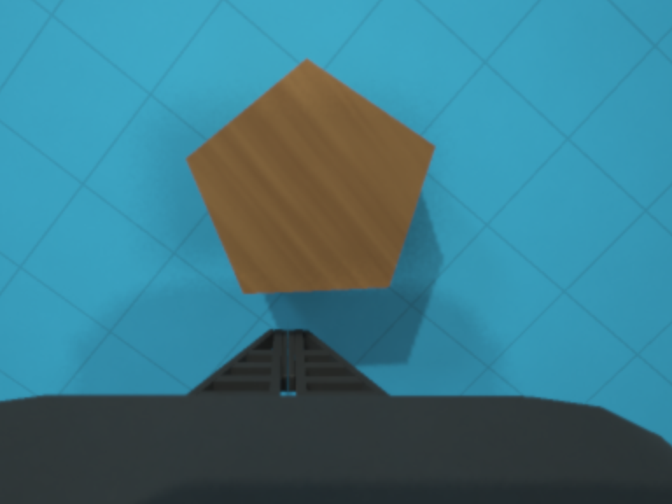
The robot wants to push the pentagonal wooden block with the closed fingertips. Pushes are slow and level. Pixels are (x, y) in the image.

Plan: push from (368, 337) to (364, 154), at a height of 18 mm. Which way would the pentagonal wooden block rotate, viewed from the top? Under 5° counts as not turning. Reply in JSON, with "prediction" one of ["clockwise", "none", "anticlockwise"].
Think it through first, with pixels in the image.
In the image, it goes mostly up.
The center of mass is at (309, 182).
The push's line passes right of the center of mass.
Pushing up, right of the center of mass, turns it counterclockwise.
Answer: {"prediction": "anticlockwise"}
